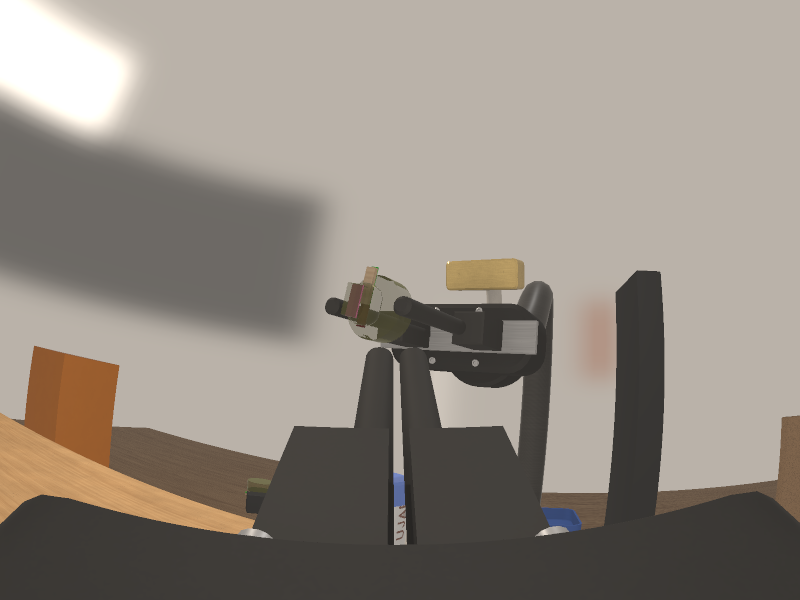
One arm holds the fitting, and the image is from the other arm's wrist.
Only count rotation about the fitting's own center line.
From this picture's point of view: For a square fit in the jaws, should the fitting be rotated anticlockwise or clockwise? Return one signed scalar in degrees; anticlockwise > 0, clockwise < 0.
8.3
